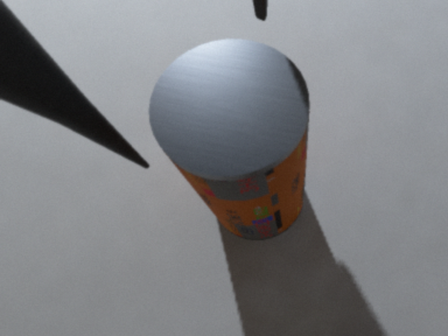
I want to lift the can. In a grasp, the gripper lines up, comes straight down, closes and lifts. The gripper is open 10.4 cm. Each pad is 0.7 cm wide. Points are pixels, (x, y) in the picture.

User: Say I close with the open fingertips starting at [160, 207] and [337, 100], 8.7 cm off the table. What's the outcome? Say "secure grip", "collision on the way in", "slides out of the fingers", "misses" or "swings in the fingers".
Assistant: secure grip
